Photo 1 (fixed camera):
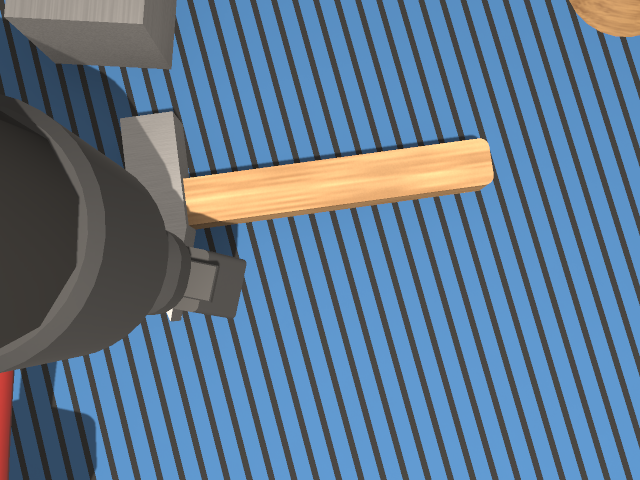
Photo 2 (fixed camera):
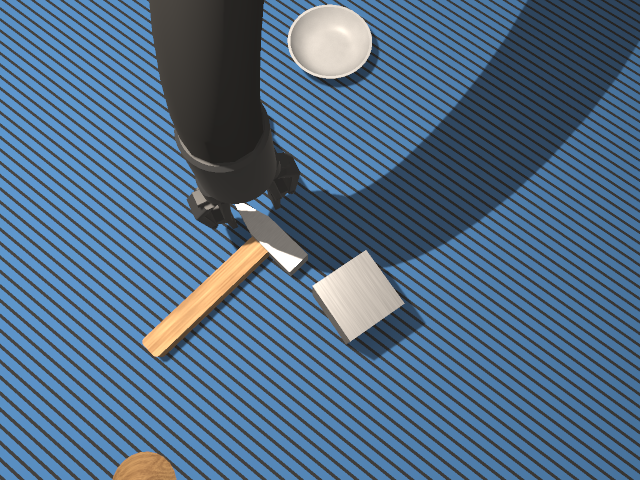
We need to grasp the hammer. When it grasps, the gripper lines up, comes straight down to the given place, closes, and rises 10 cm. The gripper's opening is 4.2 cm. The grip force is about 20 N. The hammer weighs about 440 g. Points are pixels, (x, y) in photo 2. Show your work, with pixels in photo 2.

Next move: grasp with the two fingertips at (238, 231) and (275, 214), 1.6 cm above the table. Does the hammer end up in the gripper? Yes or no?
Way in: clear.
The fingers overlap it by 1.0 cm from their tips.
Width at the pads: 2.6 cm
Once gripped, the pads press on it about 10° from head-on.
Weight: about 440 g
Center of mass: (266, 244), 2.4 cm horizontally from the middle of where it's gripped
The pads can hold that.
Answer: Yes
